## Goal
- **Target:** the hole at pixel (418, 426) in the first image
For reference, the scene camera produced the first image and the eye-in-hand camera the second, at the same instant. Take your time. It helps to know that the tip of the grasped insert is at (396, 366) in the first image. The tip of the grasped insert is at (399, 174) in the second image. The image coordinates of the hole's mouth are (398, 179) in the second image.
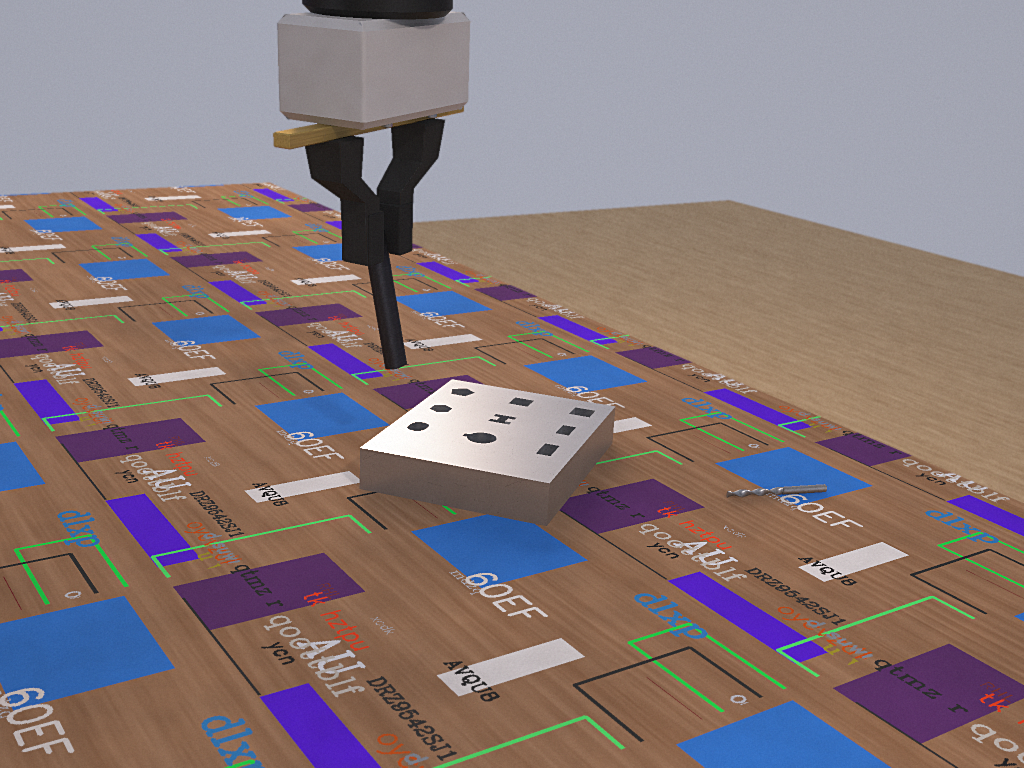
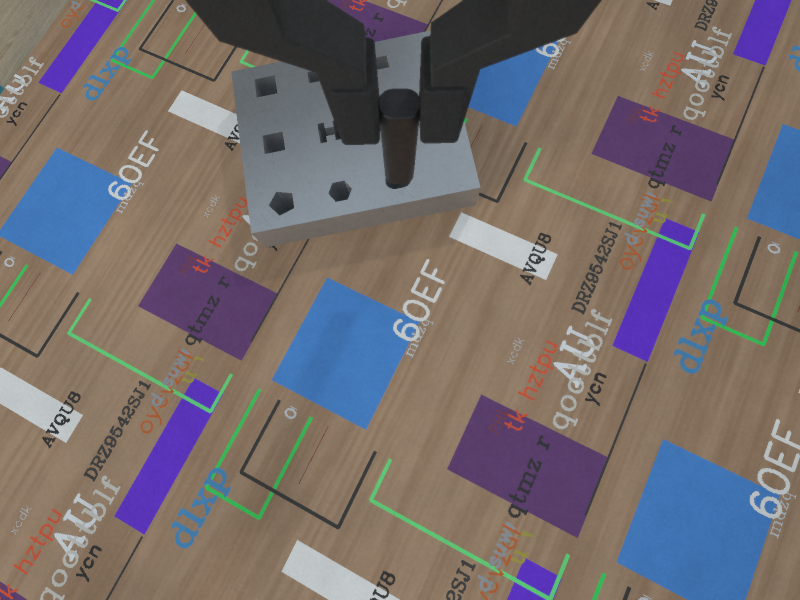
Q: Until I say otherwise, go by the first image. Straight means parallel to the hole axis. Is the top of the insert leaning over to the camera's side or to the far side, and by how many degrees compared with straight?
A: To the far side, 3.1 degrees.
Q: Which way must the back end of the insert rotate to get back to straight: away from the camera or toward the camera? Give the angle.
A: Toward the camera, 3.1°
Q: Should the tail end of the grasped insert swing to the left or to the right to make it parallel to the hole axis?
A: Right
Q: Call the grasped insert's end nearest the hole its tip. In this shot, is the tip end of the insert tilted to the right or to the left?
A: It's tilted to the right.
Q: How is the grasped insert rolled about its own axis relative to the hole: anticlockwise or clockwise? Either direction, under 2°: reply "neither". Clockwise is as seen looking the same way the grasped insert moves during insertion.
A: Clockwise
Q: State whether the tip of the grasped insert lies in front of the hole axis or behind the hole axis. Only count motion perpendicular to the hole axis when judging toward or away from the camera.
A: Behind
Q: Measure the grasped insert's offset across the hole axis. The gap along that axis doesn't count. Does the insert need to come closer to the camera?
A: Yes.
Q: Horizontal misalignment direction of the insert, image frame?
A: left
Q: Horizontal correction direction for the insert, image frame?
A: right
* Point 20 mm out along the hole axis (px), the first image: (419, 386)
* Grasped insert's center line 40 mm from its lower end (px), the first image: (382, 282)
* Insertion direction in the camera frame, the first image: [-0.06, 0.95, 0.31]
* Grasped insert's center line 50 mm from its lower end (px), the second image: (399, 123)
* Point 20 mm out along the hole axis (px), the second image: (395, 157)
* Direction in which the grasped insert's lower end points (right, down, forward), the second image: [0.00, 0.03, 1.00]
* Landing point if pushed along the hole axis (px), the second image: (402, 202)
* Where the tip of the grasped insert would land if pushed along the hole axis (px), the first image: (394, 422)
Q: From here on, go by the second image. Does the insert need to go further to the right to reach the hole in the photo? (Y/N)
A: N
